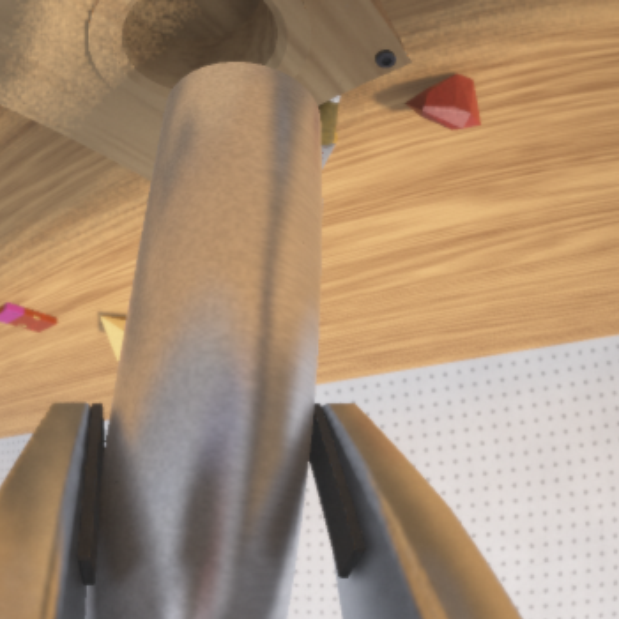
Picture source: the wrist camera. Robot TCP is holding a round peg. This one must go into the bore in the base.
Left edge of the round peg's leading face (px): (166, 118)
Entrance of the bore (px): (200, 43)
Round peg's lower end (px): (242, 119)
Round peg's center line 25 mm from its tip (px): (234, 217)
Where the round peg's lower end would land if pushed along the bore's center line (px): (229, 45)
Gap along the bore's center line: 26.0 mm
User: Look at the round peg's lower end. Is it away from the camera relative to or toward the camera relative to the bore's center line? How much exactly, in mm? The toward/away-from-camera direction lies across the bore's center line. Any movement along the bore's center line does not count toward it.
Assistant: 1.5 mm away
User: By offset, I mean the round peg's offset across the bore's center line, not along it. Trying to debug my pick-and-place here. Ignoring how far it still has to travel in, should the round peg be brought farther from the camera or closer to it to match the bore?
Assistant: Closer
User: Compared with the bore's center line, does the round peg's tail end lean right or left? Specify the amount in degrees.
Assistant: 9° left
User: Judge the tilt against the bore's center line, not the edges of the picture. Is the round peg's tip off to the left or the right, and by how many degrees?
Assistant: The right, 9°
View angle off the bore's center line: 37°
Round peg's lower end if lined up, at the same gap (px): (209, 117)
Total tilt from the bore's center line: 9°
